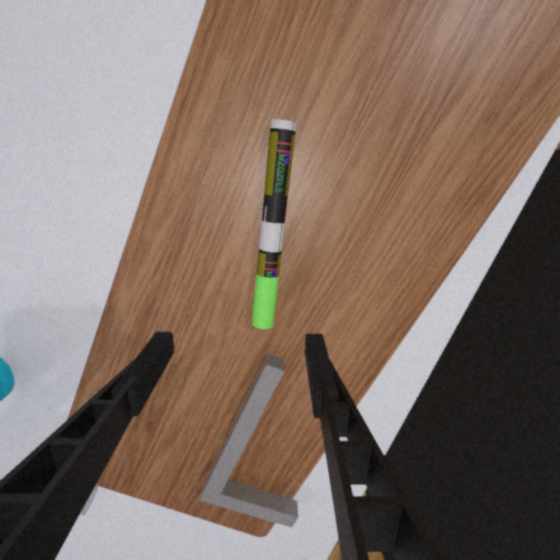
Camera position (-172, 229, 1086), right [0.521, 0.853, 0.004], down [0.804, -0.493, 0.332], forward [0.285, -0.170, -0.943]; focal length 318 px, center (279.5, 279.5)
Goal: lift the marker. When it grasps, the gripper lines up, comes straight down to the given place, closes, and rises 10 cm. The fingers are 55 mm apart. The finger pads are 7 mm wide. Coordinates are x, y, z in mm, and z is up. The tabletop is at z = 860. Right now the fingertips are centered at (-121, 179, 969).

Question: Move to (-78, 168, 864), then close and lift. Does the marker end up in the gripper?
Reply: Yes

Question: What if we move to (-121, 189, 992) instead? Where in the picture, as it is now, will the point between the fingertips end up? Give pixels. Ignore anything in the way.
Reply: (257, 363)

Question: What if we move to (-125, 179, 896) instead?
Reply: (249, 278)
